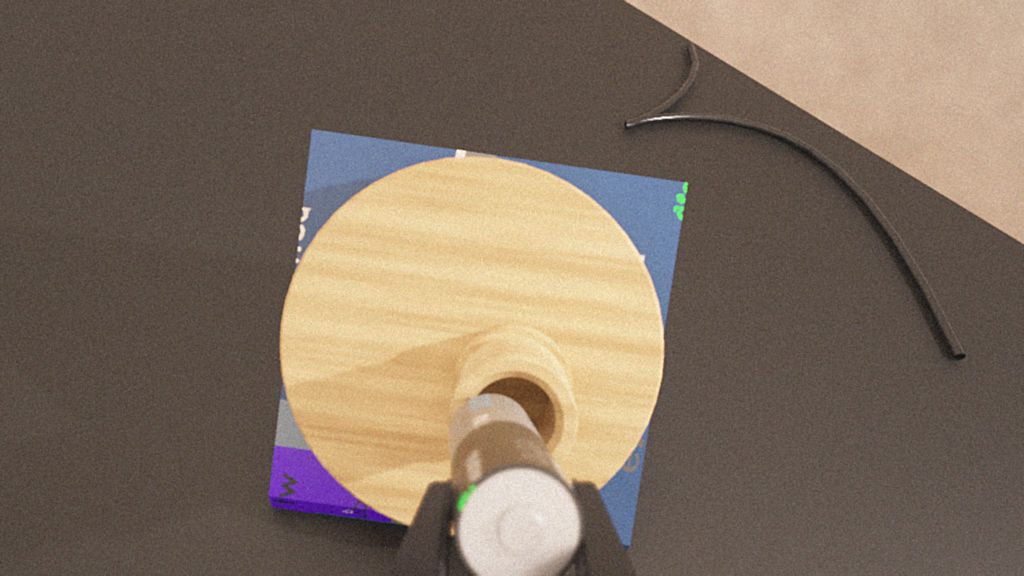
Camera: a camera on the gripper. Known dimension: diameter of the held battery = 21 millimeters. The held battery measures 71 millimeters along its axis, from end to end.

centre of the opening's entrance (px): [512, 421]
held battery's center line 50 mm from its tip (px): [508, 492]
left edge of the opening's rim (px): [469, 419]
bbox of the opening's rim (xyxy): [469, 378, 556, 464]
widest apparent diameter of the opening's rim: 87 px
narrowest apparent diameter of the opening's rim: 85 px
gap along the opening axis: 2.2 mm
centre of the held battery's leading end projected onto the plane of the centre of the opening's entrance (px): [490, 432]
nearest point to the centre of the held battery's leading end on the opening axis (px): [512, 423]
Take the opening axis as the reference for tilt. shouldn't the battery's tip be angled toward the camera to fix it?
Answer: yes
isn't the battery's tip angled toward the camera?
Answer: no
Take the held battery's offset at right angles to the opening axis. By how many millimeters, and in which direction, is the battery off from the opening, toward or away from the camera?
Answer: 3.1 mm away from the camera
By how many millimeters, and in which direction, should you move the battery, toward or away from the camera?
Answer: 3.1 mm toward the camera
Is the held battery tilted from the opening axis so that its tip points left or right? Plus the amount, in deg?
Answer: left, 5°
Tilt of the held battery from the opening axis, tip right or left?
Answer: left
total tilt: 7°
